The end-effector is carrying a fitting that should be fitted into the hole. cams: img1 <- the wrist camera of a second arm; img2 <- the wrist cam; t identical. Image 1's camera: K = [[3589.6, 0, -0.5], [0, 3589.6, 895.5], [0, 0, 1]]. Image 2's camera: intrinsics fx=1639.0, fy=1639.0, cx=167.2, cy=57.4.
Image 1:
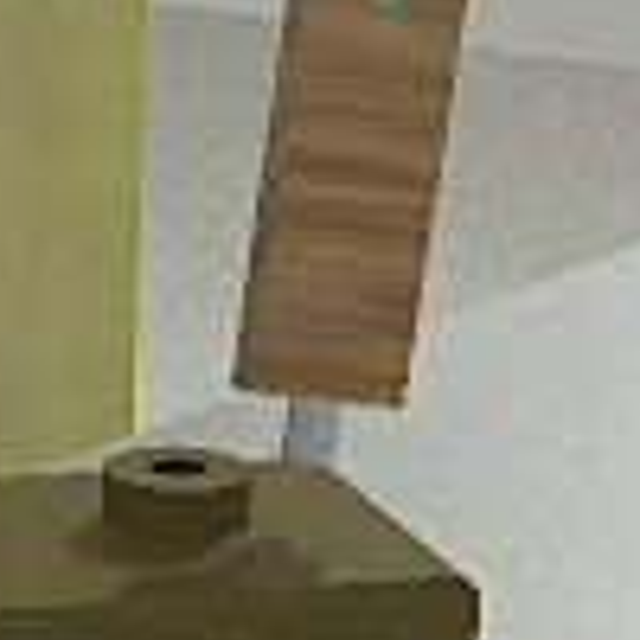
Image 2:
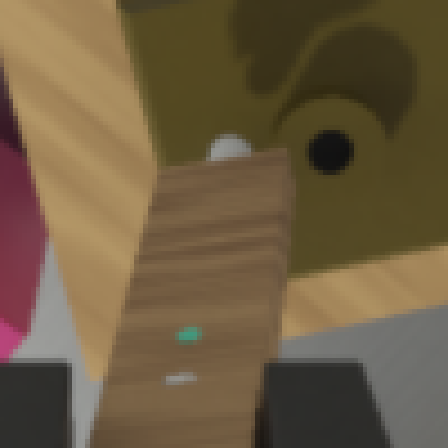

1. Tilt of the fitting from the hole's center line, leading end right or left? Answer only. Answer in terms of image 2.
right
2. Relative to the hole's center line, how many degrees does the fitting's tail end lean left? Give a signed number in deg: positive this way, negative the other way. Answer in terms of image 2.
8.7
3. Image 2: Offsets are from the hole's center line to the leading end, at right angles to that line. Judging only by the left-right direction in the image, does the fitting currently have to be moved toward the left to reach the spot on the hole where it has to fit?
No
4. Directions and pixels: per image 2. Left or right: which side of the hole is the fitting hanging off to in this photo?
left
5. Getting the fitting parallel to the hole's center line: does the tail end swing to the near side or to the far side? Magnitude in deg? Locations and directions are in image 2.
near side, 8.0 degrees
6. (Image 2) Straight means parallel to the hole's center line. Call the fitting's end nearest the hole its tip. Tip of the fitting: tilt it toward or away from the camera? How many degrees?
Away, 8.0°
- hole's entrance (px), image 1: (177, 467)
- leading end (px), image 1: (307, 461)
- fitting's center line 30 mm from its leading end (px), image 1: (368, 56)
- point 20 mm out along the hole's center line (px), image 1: (188, 204)
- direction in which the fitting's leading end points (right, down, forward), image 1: [-0.13, 0.96, 0.23]
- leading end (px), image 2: (231, 154)
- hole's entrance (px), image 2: (330, 152)
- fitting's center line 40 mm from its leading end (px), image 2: (187, 398)
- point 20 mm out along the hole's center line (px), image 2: (352, 223)
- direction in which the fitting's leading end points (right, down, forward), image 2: [0.12, -0.41, 0.90]
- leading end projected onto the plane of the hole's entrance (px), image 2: (230, 152)
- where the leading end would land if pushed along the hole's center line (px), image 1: (307, 468)
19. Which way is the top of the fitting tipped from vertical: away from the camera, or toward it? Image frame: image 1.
away
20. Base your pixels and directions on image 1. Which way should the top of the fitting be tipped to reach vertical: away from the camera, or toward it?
toward
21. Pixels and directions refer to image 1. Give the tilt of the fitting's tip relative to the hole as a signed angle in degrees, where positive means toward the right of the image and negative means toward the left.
-5.6°
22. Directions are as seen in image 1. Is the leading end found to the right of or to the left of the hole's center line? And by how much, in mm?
right, 9.7 mm
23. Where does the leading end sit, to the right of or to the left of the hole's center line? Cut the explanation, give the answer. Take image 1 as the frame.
right
